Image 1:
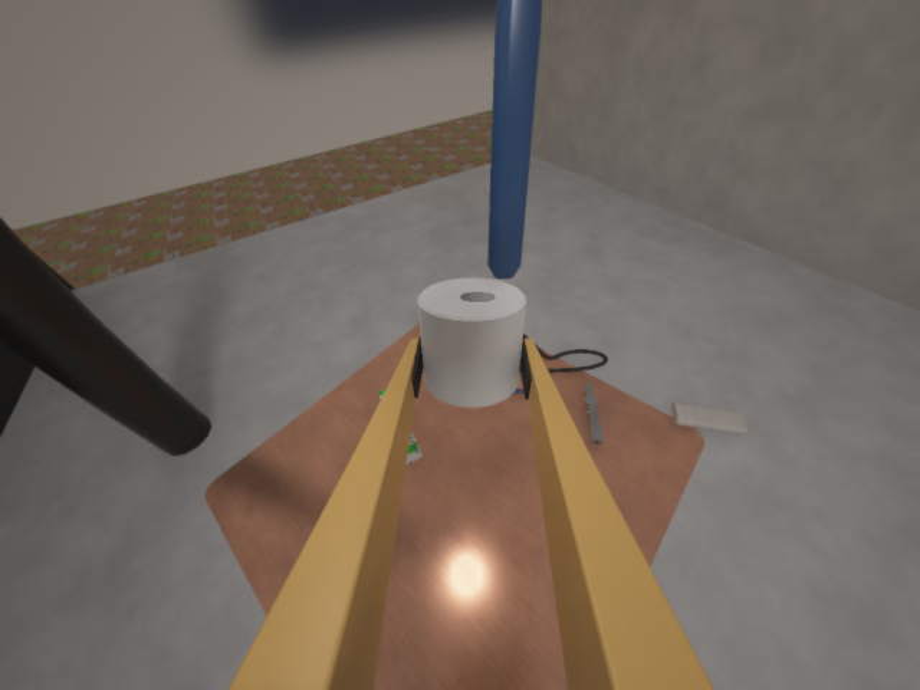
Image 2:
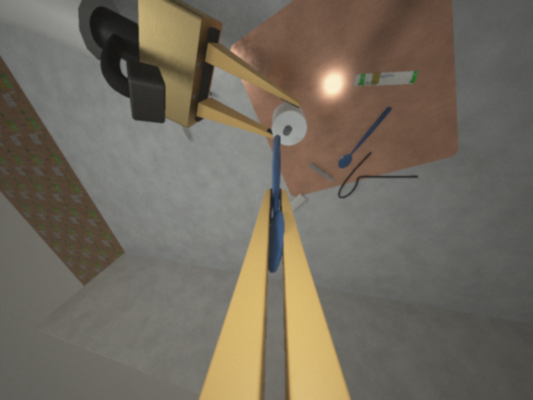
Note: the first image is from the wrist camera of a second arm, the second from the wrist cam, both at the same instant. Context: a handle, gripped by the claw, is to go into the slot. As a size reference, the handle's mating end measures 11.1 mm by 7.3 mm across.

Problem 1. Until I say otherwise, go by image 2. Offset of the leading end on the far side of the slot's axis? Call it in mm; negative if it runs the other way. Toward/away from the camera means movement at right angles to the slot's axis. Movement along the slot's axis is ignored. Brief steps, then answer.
Image 2: leading end at (276, 137), slot at (287, 130)
Image 1: leading end at (503, 276), slot at (477, 296)
Let g be the gap along the axis, d the offset away from image 2's camera, and s the offset to the right in image 2
s ≈ -12.8 mm
In image 2 it looks 5.9 mm out along the axis: 0.37 g + 0.93 d + 0.07 s = 5.9
In image 1 it looks 6.8 mm out along the axis: 0.93 g + 0.19 d + 0.33 s = 6.8
Solving: g = 11.3 mm, d = 2.8 mm
=> +2.8
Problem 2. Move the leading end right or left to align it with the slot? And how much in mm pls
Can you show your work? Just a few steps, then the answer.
Leading end at (276, 137), slot at (287, 130)
Gap along the axis ≈ 11.4 mm
Pushed straight in, it lands at (276, 133)
Its miss has a component of 10.7 px left
Scale that way ≈ 0.84 px/mm
Offset = 10.7 / 0.84 = 12.7 mm
=> 12.7 mm right
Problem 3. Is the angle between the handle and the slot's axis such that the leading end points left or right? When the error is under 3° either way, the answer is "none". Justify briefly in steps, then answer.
Leading end at (276, 137)
50 mm back along its center line: (276, 159)
If it were straight, that would be at (276, 159)
The difference has a component of 0.3 px left
At about 1.04 px/mm, that's 0.3 / 1.04 = 0.3 mm
Its tail end leans asin(0.3 / 50) = 0° that way
=> none
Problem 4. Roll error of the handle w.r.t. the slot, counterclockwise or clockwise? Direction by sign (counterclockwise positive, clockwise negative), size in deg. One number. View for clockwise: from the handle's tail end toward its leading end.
+4
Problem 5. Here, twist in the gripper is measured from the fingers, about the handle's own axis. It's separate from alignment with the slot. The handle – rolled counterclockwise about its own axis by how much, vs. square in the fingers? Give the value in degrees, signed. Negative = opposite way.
-19
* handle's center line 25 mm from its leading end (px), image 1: (508, 195)
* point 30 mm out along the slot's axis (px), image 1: (478, 213)
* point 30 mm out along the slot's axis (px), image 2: (288, 141)
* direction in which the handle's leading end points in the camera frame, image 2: [0.05, -0.66, 0.75]
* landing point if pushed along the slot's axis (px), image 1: (501, 307)
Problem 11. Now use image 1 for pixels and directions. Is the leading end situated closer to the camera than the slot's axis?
yes
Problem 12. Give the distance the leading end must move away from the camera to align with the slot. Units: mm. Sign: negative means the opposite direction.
+9.5
